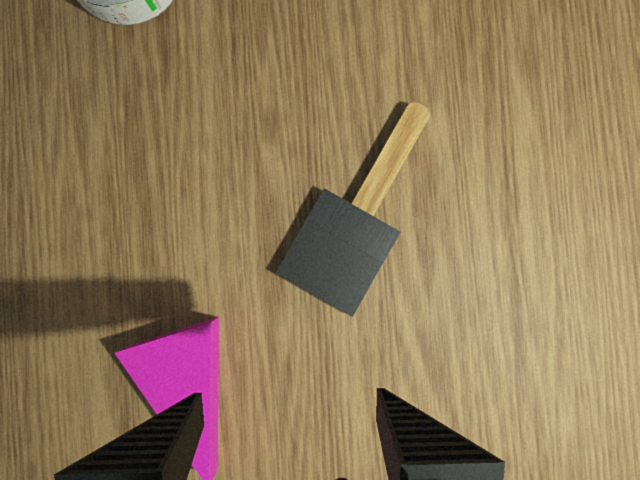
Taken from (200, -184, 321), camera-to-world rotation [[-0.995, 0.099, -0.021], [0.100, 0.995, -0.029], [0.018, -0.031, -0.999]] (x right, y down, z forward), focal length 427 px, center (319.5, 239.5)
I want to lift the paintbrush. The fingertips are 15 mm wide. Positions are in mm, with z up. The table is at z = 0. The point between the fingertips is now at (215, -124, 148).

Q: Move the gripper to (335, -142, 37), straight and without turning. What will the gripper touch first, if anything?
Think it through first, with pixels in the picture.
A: Path of the gripper's tip: (290, 406) to (112, 337)
Height above the table: 148 mm to 37 mm
Nothing is in the way.
Answer: Nothing
